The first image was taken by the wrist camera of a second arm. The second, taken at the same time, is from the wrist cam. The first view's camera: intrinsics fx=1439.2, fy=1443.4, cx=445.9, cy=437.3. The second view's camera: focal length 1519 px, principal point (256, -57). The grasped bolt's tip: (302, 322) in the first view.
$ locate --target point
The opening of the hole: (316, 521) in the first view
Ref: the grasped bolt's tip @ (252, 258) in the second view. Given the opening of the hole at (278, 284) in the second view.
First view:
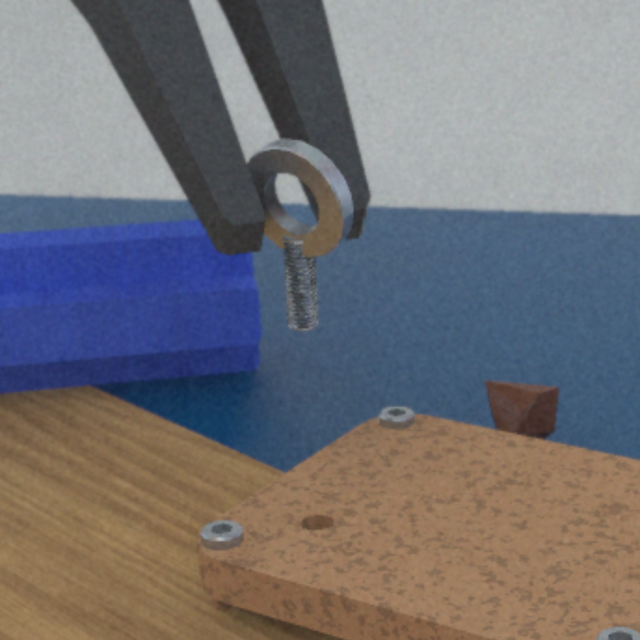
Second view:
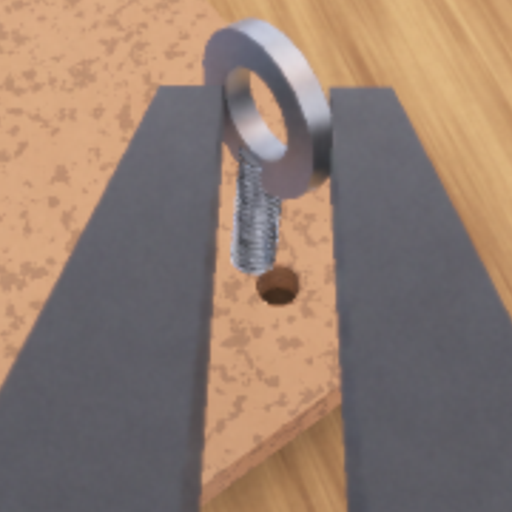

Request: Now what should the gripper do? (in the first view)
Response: Swing the grasped bolt's rear end 16° away from the viewer, pivoting on its bottom. Shift the grasped bolt 11 mm toward the viewer. Then push it straight in.
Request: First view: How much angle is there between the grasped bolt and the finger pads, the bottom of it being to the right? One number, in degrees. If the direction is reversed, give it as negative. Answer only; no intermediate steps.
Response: +4
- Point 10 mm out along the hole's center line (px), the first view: (313, 464)
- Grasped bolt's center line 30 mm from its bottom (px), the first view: (295, 151)
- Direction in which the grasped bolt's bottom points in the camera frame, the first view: [-0.03, 0.77, 0.64]
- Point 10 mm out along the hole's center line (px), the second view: (278, 249)
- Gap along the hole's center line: 30 mm
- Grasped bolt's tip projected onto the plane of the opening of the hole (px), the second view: (255, 363)
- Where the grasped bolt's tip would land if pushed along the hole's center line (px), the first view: (312, 491)
